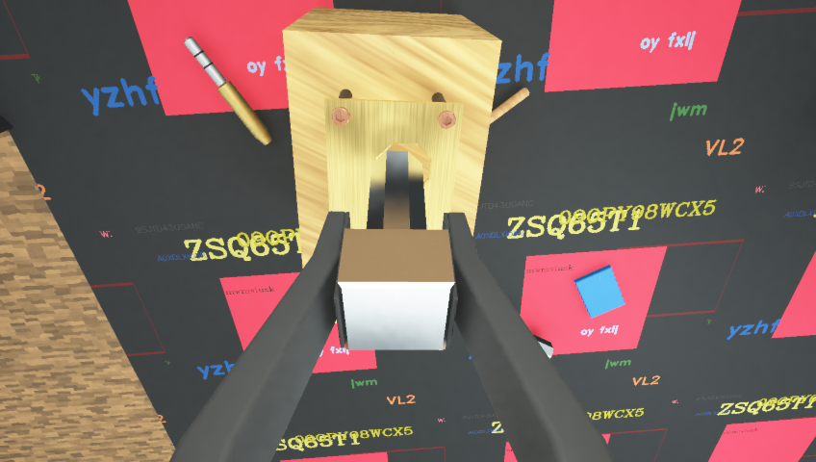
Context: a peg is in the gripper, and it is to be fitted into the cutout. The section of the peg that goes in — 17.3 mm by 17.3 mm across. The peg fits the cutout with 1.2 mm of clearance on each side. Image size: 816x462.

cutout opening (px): (404, 169)
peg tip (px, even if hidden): (397, 171)
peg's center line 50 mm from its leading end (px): (396, 279)
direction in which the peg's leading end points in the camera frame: [-0.01, -0.67, 0.74]
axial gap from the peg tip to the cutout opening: 12.8 mm
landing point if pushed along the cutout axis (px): (395, 157)
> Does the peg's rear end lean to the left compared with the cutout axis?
yes
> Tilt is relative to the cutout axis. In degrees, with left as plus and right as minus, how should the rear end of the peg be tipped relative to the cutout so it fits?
-3°
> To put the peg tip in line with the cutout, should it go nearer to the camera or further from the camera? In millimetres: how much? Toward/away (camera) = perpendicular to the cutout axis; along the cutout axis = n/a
further, 4.9 mm
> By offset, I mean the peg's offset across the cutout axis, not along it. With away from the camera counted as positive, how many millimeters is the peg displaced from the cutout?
-4.9 mm
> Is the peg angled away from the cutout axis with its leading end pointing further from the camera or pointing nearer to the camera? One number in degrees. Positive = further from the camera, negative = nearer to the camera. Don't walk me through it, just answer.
-11
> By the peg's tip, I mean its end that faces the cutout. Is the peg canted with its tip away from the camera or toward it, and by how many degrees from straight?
Tip toward the camera, 11°
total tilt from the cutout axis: 11°
